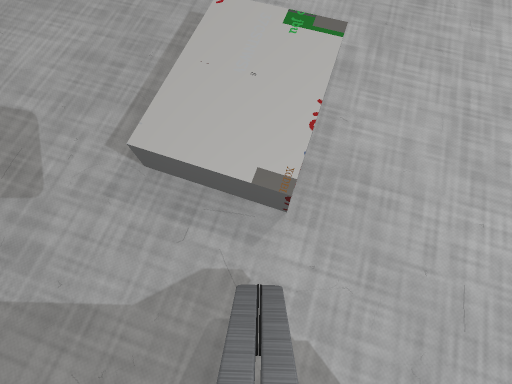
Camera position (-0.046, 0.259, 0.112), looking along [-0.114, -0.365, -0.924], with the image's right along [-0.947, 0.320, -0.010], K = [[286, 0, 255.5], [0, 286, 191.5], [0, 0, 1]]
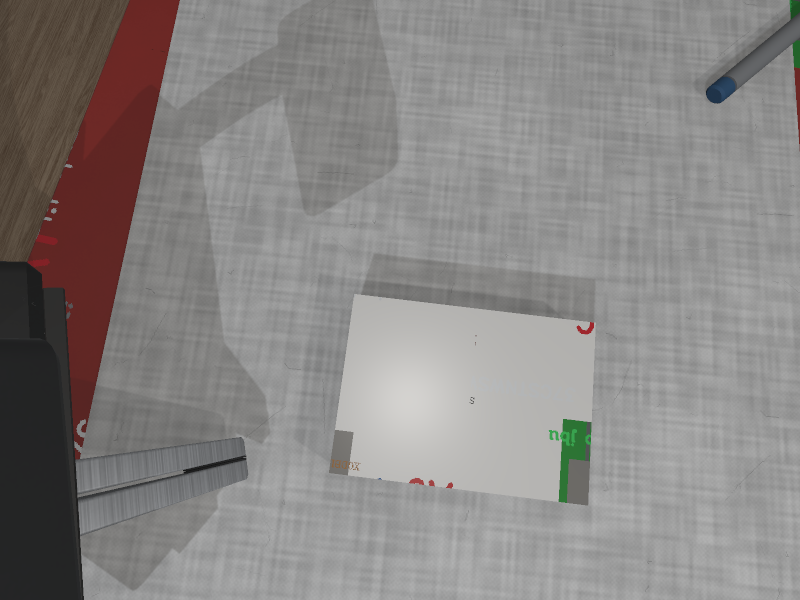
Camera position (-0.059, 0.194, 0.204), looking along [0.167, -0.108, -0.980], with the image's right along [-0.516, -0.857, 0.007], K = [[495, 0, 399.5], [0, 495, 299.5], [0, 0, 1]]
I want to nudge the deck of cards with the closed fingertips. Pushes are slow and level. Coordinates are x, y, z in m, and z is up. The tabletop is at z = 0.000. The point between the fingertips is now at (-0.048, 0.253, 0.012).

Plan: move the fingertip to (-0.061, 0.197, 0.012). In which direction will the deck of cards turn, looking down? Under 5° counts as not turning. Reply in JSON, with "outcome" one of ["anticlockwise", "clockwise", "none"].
{"outcome": "none"}

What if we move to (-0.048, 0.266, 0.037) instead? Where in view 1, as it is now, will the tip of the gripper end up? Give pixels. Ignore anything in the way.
(278, 337)

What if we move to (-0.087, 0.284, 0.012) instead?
(412, 348)

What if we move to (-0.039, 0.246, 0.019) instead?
(226, 276)

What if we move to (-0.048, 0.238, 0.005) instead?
(246, 249)

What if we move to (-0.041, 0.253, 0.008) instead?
(240, 295)

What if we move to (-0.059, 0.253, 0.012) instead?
(291, 276)
